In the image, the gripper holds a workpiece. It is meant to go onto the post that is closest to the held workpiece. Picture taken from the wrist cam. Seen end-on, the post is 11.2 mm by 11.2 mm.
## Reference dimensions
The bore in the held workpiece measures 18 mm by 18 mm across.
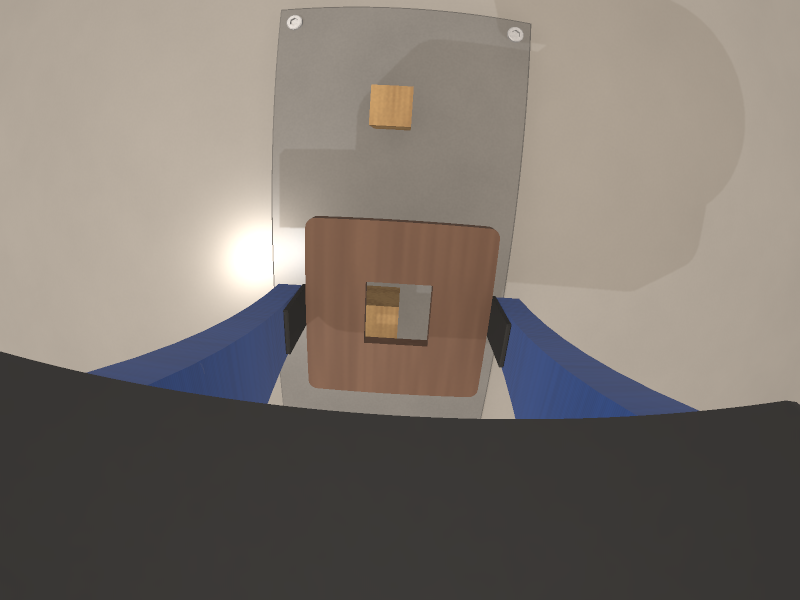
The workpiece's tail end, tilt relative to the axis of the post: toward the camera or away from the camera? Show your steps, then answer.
If it were straight, the workpiece would be seen about 23° from end-on
It's seen about 21° from end-on
Its tail end leans 23 - 21 = 2° toward the camera, so its leading end points away from the camera
Answer: toward

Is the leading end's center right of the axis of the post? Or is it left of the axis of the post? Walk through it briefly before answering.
Leading end at (397, 309), post at (379, 323)
Gap along the axis ≈ 4.4 mm
Pushed straight on, it lands at (398, 303)
Its miss has a component of 16.7 px right
Scale that way ≈ 3.37 px/mm
Offset = 16.7 / 3.37 = 5.0 mm
Answer: right

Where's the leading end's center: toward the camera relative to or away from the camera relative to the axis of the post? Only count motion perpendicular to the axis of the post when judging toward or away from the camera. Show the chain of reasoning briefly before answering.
Leading end at (397, 309), post at (379, 323)
Gap along the axis ≈ 4.4 mm
Pushed straight on, it lands at (398, 303)
Its miss has a component of 21.5 px toward the camera
Scale that way ≈ 3.09 px/mm
Offset = 21.5 / 3.09 = 7.0 mm
Answer: toward

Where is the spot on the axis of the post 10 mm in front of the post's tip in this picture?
(376, 338)

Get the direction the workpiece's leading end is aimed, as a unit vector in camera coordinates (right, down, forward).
[0.01, -0.34, 0.94]
